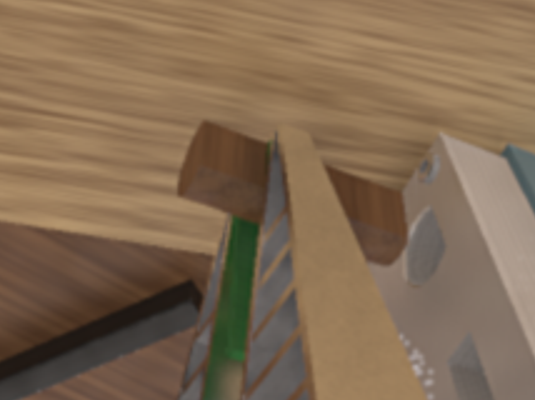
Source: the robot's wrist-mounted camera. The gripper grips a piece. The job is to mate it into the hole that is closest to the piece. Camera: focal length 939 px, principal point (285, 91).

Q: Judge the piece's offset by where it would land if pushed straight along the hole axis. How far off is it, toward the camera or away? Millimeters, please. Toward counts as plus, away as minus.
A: +2.7 mm
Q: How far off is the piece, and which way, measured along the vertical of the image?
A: 0.9 mm toward the top
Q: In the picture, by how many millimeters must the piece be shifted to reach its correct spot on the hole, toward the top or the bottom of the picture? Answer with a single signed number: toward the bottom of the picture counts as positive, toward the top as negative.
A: +0.9 mm
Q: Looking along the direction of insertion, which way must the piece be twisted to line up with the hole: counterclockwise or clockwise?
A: counterclockwise
